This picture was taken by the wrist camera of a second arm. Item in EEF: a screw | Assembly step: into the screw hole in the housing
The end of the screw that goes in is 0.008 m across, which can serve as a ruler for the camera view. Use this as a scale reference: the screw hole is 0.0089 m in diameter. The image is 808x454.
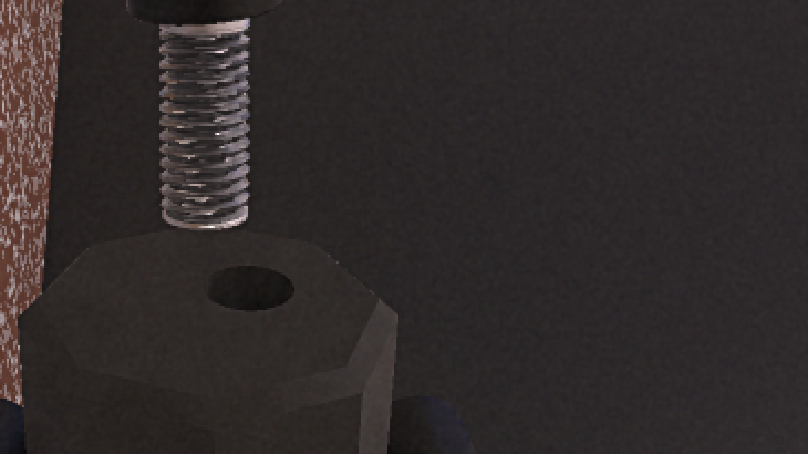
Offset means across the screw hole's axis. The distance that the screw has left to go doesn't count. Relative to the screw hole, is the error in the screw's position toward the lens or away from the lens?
Toward the lens

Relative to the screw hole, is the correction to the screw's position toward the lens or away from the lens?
Away from the lens

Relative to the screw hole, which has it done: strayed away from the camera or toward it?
toward

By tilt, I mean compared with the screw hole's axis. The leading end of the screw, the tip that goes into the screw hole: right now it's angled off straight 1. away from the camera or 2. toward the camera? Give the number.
2

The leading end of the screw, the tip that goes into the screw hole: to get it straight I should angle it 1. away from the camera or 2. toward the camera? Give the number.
1

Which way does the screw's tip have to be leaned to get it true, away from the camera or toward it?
Away

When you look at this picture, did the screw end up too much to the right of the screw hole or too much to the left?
left

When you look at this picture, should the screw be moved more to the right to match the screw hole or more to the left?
right

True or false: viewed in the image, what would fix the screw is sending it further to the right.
True
